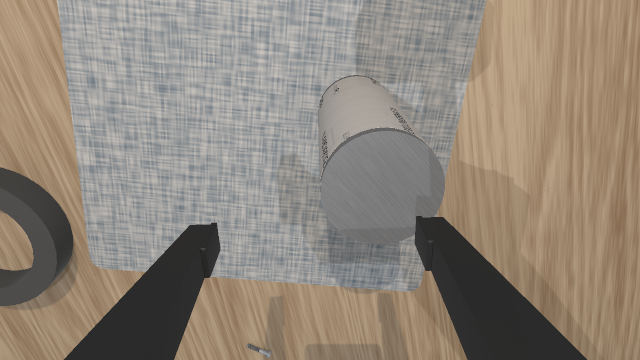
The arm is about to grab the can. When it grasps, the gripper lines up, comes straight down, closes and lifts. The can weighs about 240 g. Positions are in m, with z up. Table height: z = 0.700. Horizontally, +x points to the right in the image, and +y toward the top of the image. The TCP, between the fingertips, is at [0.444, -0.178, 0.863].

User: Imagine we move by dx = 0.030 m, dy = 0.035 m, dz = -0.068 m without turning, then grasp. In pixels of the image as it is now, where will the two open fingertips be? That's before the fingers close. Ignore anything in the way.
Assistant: [304, 100] and [453, 95]

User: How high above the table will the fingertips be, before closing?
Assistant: 0.094 m

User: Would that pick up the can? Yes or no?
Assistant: No

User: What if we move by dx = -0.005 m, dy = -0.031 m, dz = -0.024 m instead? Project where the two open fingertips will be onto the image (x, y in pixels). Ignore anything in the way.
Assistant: [224, 268] and [385, 263]

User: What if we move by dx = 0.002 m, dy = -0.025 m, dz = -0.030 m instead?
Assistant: [241, 249] and [400, 244]

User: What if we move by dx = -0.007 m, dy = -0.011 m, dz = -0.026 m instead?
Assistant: [218, 226] and [384, 221]
